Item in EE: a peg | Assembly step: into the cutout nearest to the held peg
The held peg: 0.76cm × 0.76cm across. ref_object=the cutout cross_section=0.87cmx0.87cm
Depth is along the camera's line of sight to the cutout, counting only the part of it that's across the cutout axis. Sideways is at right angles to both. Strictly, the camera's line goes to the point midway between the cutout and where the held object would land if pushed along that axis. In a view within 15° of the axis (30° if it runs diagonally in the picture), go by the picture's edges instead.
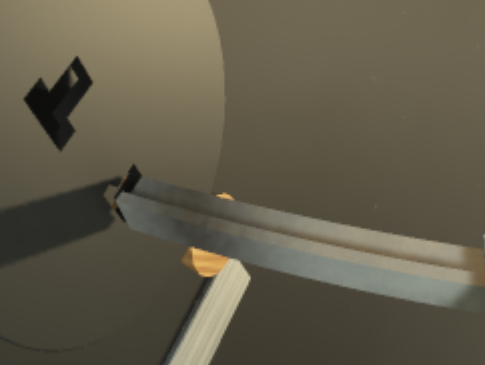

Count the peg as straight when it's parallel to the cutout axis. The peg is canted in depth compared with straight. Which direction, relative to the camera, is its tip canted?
Toward the camera
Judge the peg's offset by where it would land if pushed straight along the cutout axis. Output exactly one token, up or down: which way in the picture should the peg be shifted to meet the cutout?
up
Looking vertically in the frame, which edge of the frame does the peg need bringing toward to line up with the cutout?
The top edge
